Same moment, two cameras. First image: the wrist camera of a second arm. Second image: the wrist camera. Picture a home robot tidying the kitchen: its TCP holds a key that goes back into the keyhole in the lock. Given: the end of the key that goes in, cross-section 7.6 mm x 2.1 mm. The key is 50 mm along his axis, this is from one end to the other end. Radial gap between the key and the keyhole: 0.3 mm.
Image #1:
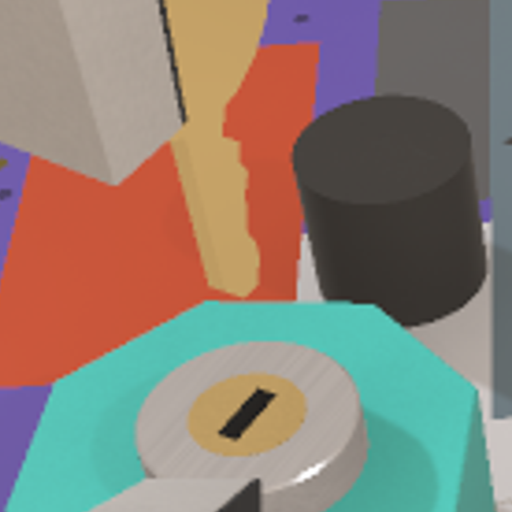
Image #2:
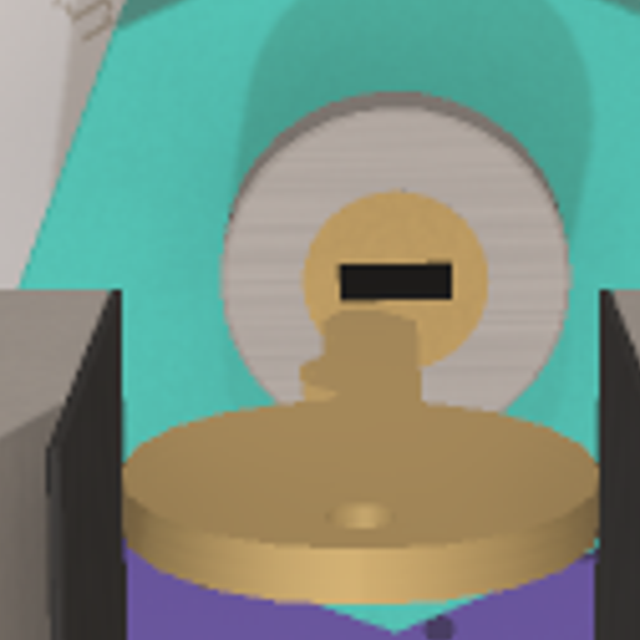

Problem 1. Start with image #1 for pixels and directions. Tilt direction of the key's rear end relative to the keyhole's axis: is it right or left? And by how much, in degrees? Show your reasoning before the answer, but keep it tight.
Leading end at (243, 289)
30 mm back along its center line: (184, 55)
If it were straight, that would be at (184, 55)
The difference has a component of 0.0 px right
At about 10.39 px/mm, that's 0.0 / 10.39 = 0.0 mm
Its rear end leans asin(0.0 / 30) = 0° that way
Answer: 0°
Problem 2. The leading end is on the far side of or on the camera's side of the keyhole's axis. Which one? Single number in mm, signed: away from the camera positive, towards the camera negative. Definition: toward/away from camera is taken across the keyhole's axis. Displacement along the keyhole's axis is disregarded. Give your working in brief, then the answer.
Image #1: leading end at (243, 289), keyhole at (247, 414)
Image #2: leading end at (359, 324), keyhole at (395, 281)
Let g be the gap along the axis, d the offset away from image #1's camera, and s the offset to the right in image #1
s ≈ 3.0 mm
In image #1 it looks 13.3 mm out along the axis: 0.74 g + 0.67 d - 0.01 s = 13.3
In image #2 it looks -2.6 mm across the axis (right is positive): -0.74 d - 0.67 s = -2.6
Solving: g = 17.3 mm, d = 0.8 mm
Answer: 0.8
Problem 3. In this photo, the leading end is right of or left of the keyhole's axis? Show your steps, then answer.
Leading end at (243, 289), keyhole at (247, 414)
Gap along the axis ≈ 17.3 mm
Pushed straight in, it lands at (272, 403)
Its miss has a component of 26.7 px right
Scale that way ≈ 8.88 px/mm
Offset = 26.7 / 8.88 = 3.0 mm
Answer: right
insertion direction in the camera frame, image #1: [0.03, 0.68, 0.73]
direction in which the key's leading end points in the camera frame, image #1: [0.03, 0.68, 0.73]
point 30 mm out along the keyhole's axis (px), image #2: (401, 401)
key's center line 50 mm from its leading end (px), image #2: (361, 576)
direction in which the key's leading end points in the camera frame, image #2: [0.00, -0.28, 0.96]
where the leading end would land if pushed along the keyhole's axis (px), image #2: (359, 261)
